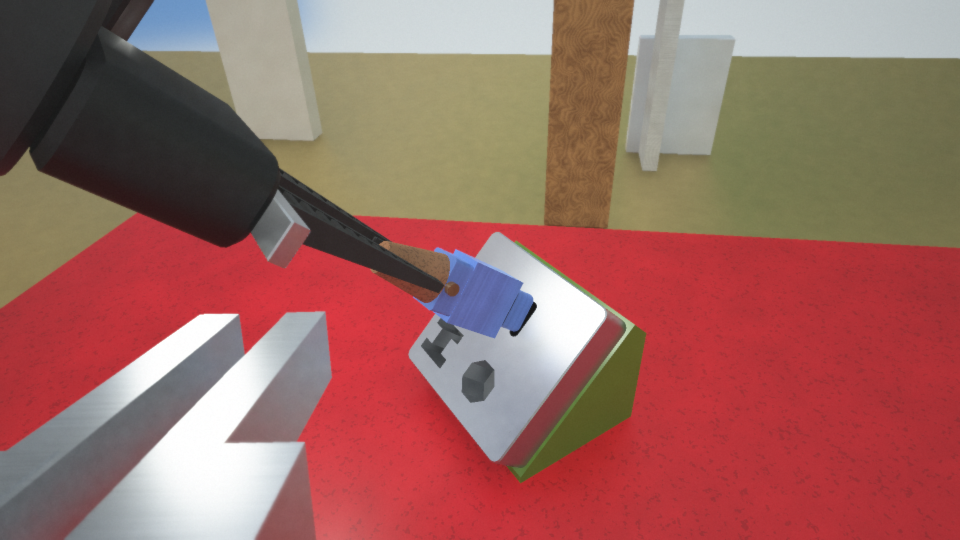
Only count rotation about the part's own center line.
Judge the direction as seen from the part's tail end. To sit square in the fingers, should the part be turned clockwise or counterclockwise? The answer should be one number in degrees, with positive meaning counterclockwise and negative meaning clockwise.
-7

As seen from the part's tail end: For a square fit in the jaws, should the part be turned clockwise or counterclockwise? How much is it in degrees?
Clockwise, 7°

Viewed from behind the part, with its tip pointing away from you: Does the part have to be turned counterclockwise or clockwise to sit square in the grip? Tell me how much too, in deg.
Clockwise, 7°
